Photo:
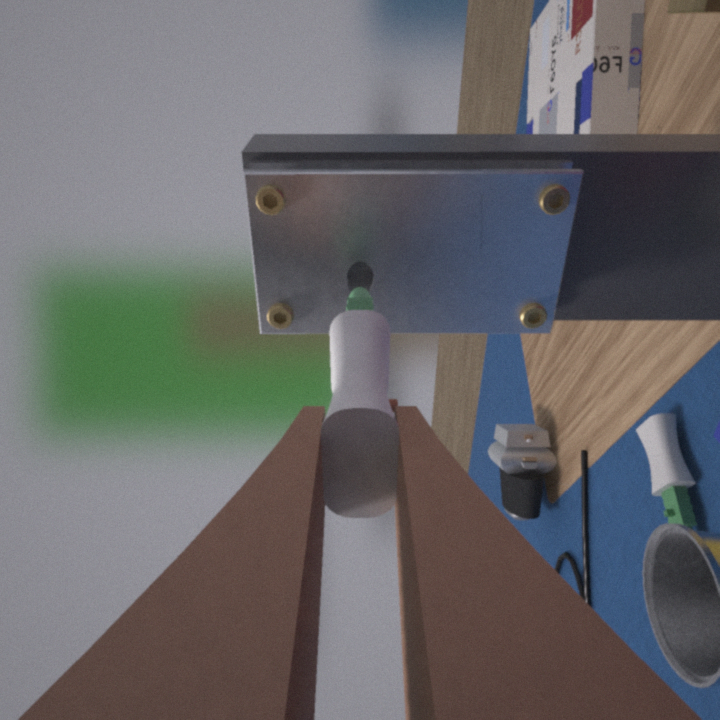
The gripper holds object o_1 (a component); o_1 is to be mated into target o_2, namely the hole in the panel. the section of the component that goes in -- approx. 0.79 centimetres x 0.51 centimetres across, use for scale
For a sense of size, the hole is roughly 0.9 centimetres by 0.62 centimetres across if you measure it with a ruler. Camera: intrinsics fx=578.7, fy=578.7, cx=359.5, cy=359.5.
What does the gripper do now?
It's lined up and straight, so guide it straight in.
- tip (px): [360, 303]
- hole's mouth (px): [360, 279]
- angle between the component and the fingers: 0 degrees
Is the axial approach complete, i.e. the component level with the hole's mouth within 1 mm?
no
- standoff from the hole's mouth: 11.6 mm
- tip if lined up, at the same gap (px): [360, 302]
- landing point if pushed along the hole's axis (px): [359, 280]
